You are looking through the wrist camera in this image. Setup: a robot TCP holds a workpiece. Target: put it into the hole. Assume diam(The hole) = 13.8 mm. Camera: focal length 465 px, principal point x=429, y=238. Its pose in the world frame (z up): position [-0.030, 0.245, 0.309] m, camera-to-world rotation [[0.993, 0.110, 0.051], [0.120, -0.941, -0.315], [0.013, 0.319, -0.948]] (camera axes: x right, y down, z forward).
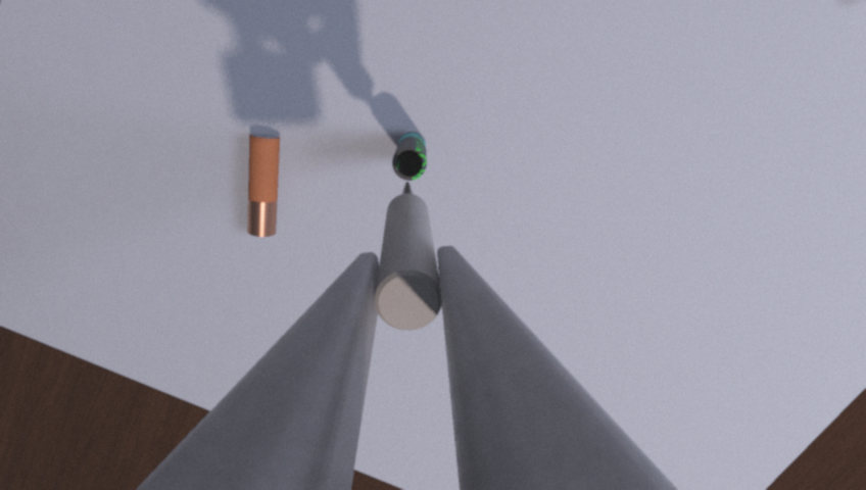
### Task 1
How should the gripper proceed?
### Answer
Shift the workpiece 0.0078 m toward the top of the picture. Then slide it straight in.

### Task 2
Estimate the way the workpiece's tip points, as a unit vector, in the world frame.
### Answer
[-0.04, 0.01, -1.00]

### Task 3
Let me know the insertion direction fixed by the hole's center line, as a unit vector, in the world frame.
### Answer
[0.00, 0.00, -1.00]

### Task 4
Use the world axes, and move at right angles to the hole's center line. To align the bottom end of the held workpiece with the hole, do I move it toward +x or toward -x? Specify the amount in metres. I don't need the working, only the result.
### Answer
-x, 0.0002 m

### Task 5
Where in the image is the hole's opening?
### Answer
x=409, y=163

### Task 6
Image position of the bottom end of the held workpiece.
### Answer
x=407, y=183

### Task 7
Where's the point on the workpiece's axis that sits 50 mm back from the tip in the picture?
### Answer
x=407, y=212

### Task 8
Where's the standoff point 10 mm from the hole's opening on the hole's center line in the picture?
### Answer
x=408, y=166

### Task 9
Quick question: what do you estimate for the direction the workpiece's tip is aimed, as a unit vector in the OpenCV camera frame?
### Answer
[-0.05, -0.33, 0.94]

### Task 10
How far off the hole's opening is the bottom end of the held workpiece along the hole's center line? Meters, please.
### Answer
Unclear when looking along the axis: about 0.0000 to 0.0180 m. A side view would settle it.

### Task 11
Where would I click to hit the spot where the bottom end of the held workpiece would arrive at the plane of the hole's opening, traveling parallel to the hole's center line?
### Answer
x=408, y=178

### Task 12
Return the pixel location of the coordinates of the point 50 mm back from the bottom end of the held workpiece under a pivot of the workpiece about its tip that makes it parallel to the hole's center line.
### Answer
x=403, y=210
